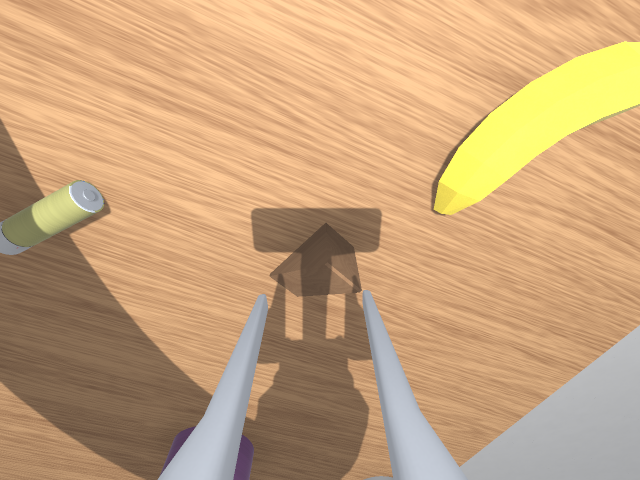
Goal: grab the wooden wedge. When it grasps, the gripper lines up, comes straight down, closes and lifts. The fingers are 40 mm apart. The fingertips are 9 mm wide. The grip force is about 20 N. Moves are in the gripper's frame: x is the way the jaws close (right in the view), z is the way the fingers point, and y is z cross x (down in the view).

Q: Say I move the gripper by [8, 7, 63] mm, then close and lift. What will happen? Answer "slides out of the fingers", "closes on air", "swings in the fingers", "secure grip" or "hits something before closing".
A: slides out of the fingers

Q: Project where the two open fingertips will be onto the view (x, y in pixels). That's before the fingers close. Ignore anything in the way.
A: [297, 240] and [362, 237]

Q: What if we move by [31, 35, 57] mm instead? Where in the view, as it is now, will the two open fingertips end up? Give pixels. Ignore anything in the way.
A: [337, 281] and [400, 279]

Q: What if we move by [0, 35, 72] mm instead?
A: [289, 269] and [348, 267]

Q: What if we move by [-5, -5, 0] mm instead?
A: [254, 292] and [351, 288]

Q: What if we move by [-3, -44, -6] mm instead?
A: [237, 212] and [358, 206]

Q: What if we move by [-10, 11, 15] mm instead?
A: [253, 298] and [336, 294]

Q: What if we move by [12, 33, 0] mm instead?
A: [301, 353] and [387, 350]

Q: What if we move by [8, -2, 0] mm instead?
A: [286, 297] and [382, 293]

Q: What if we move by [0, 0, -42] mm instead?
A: [246, 393] and [379, 388]
